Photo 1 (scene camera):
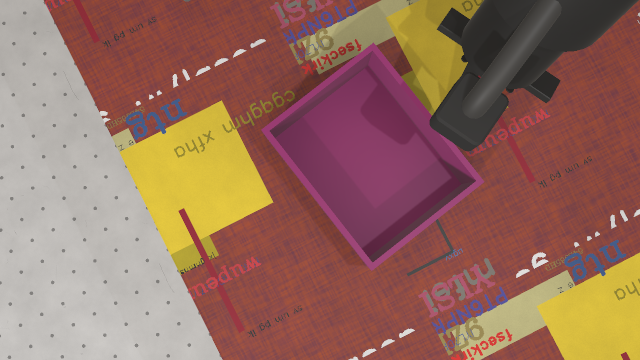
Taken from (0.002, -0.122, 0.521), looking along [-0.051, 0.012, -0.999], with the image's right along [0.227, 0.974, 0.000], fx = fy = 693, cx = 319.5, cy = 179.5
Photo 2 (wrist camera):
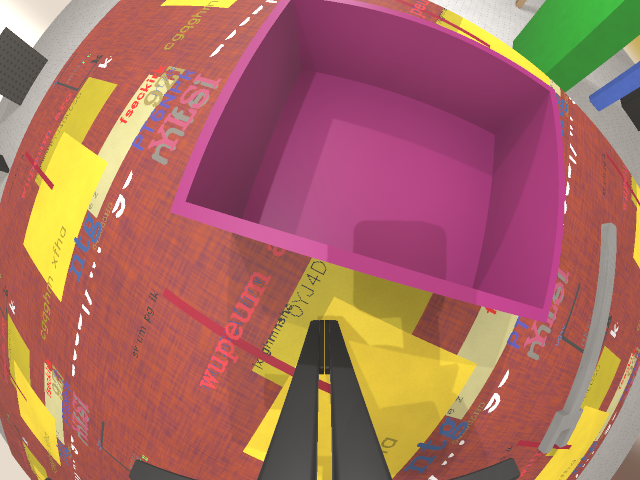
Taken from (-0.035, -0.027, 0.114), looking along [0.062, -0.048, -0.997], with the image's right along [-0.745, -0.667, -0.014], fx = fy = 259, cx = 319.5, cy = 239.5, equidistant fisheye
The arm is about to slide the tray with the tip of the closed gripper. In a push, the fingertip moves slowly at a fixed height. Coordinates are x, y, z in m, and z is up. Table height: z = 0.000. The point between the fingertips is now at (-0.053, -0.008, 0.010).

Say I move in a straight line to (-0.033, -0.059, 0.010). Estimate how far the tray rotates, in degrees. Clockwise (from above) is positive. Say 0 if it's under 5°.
0
